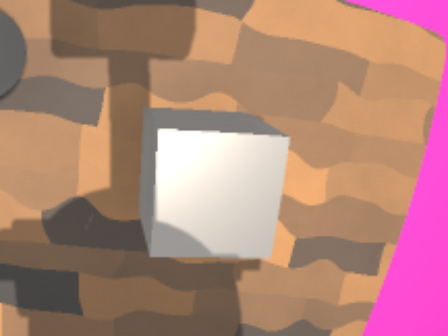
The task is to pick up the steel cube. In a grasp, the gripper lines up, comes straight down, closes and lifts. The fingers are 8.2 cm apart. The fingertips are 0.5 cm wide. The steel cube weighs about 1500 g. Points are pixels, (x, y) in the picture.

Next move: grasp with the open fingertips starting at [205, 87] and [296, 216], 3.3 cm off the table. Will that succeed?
No.
